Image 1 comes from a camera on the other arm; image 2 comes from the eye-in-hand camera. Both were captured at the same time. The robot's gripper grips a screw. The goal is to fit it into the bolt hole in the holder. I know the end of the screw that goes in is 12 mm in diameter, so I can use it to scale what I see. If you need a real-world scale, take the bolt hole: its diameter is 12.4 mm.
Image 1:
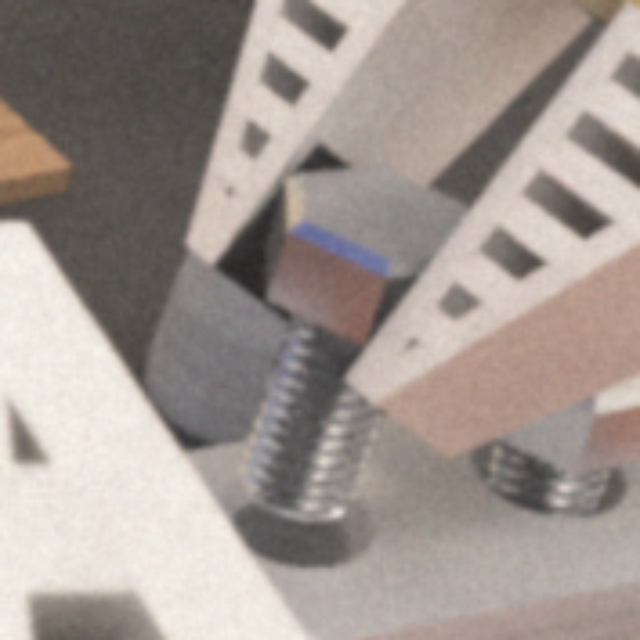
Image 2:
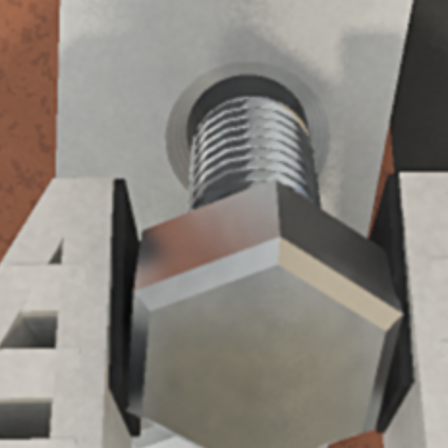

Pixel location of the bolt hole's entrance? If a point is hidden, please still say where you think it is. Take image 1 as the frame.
(294, 519)

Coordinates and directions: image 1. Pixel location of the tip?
(294, 490)

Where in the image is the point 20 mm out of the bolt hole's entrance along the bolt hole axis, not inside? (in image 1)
(335, 363)

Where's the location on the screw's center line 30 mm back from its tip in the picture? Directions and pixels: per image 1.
(374, 245)

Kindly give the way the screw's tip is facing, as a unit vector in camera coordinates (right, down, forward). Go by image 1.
[-0.12, 0.80, 0.59]

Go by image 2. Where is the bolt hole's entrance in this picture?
(247, 141)

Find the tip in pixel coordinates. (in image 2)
(251, 150)

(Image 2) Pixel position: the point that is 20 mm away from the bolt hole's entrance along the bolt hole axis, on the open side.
(251, 236)

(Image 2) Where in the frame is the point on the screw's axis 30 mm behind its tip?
(259, 341)

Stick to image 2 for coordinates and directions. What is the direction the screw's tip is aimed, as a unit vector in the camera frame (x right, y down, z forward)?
[-0.02, -0.57, 0.82]

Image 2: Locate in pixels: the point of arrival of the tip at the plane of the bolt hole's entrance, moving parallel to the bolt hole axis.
(251, 134)

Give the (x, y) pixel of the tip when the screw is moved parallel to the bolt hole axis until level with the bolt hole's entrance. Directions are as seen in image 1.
(287, 519)

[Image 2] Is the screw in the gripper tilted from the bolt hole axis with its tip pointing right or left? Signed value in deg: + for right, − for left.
0

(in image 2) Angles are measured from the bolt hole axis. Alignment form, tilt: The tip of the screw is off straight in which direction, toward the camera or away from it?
The tip is off straight by 4° toward the camera.

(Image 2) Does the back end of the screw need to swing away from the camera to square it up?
No

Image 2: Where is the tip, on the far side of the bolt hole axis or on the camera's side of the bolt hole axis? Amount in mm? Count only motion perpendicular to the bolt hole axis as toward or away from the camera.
camera's side, 1 mm
